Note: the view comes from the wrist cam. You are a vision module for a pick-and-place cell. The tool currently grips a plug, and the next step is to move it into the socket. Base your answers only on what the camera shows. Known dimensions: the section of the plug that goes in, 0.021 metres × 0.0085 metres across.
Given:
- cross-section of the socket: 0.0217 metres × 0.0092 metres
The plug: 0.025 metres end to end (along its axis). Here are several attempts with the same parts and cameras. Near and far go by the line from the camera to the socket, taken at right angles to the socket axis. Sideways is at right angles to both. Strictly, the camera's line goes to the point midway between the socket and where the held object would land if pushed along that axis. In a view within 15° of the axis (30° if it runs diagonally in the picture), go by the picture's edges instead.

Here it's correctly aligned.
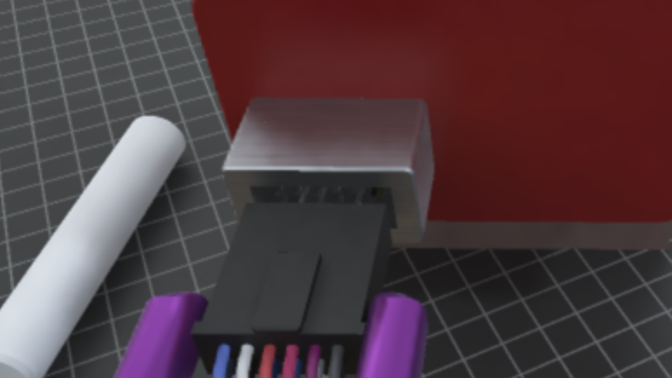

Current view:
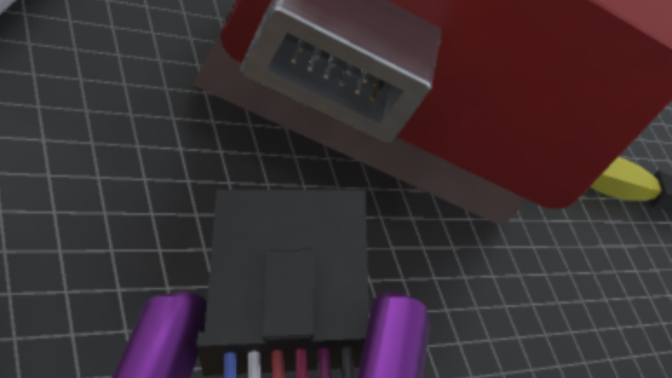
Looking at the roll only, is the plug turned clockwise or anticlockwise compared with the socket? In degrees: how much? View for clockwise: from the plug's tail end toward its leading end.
anticlockwise, 22 deg
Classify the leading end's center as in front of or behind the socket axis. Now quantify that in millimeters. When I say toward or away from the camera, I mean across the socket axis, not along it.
behind, 2.4 mm
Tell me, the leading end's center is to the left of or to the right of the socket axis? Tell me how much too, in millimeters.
left, 0.4 mm
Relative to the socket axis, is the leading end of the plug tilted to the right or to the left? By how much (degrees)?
left, 13 deg
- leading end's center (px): [292, 204]
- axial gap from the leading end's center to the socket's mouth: 28.8 mm
